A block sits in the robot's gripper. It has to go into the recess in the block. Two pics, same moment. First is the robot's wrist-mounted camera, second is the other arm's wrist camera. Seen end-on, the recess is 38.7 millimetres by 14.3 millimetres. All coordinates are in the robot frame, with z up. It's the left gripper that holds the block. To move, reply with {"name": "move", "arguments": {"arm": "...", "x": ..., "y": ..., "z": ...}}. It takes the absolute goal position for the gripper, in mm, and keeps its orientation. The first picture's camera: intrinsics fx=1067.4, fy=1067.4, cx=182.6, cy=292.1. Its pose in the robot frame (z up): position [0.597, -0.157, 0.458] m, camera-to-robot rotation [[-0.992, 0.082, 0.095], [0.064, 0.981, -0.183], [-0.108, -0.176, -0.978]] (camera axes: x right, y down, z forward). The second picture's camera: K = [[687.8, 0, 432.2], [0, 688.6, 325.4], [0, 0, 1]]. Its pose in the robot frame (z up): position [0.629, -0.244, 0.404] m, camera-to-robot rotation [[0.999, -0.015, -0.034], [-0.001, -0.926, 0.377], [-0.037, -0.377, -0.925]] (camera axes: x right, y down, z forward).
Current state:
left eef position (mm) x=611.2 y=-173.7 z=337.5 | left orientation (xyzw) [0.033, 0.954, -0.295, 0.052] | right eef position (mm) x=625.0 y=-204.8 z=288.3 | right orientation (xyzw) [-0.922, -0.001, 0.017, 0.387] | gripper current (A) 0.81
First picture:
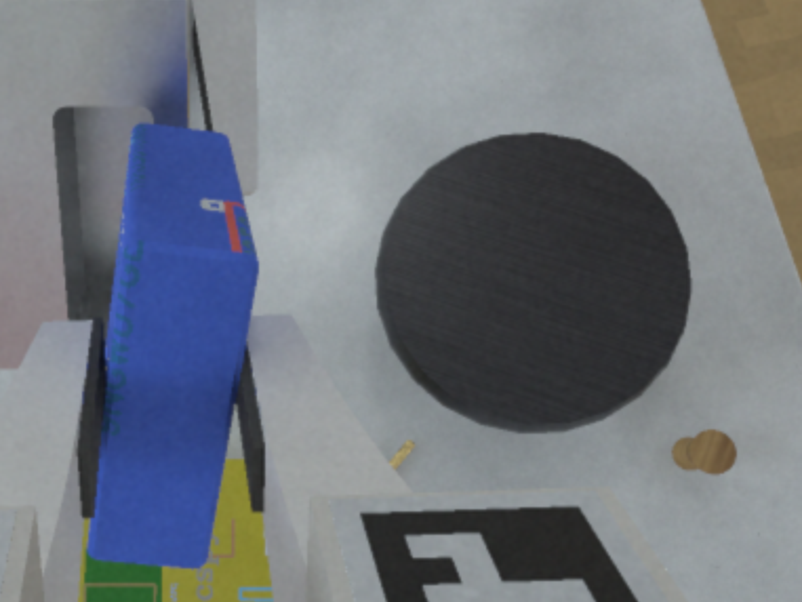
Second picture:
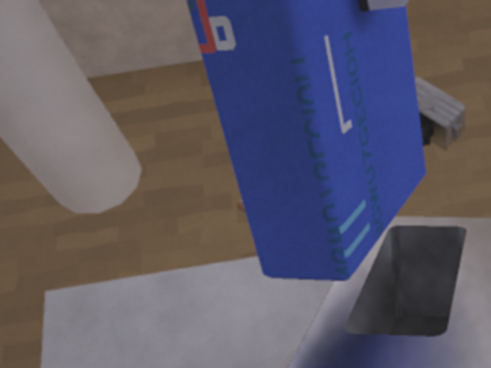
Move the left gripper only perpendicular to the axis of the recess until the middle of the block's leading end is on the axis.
{"name": "move", "arguments": {"arm": "left", "x": 619.9, "y": -174.1, "z": 337.8}}
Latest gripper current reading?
0.81 A
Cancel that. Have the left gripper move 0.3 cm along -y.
{"name": "move", "arguments": {"arm": "left", "x": 611.2, "y": -176.7, "z": 337.5}}
